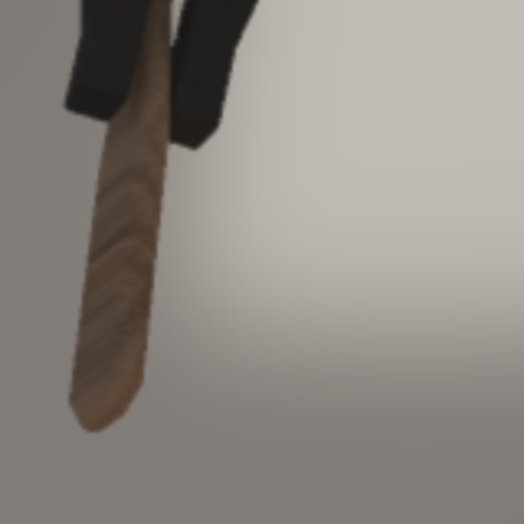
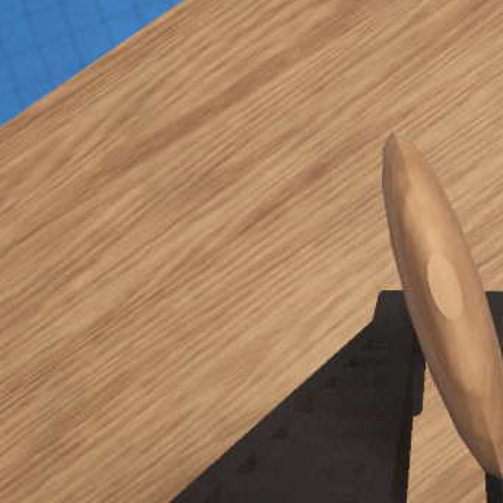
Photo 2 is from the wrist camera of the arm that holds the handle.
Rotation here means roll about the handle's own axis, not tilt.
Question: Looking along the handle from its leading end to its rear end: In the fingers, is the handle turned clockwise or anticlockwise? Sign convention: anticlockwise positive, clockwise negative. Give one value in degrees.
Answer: -18
